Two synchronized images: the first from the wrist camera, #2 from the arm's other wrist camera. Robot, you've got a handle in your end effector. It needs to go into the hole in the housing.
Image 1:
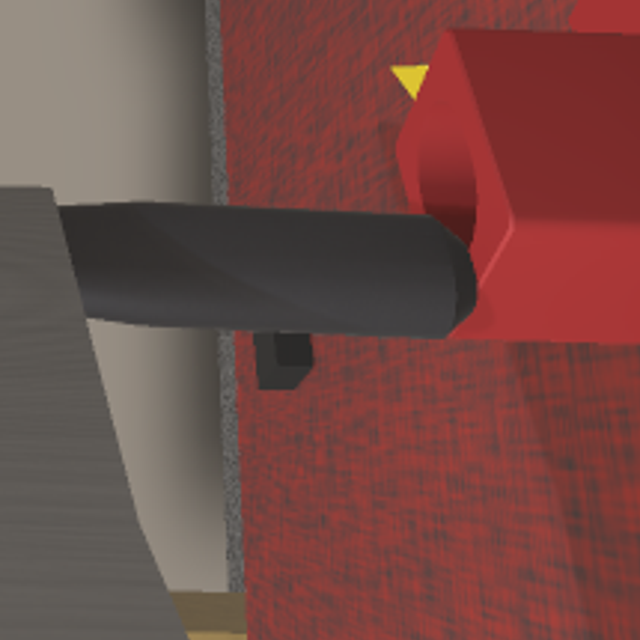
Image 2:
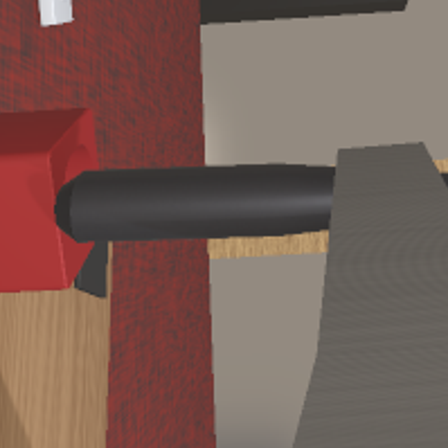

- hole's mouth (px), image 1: (445, 181)
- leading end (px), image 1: (463, 277)
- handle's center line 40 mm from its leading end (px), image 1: (161, 263)
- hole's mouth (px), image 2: (80, 192)
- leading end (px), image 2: (62, 206)
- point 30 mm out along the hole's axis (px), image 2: (220, 184)
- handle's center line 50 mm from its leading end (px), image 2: (316, 198)
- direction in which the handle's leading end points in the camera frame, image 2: [-1.00, 0.04, 0.04]
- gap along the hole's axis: 0.2 mm
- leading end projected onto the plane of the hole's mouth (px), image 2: (60, 206)
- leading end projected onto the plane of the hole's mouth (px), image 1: (465, 277)
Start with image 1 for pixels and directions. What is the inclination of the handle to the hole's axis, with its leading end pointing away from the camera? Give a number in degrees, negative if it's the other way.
1
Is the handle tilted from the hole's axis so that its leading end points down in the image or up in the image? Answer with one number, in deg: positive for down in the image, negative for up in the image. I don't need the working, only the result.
1
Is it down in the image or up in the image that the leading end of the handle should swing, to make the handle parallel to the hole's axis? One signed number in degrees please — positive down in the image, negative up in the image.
-1
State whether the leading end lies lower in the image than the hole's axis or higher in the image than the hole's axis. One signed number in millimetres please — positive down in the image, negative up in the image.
12.7
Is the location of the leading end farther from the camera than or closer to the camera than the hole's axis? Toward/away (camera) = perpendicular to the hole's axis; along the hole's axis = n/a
closer
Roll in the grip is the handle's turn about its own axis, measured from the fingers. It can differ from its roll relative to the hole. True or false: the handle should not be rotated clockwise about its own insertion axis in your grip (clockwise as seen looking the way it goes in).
True
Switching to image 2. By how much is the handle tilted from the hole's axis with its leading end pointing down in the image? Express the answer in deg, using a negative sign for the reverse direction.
-1
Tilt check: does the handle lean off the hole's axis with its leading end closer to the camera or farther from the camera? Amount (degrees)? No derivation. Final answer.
closer, 1 degree
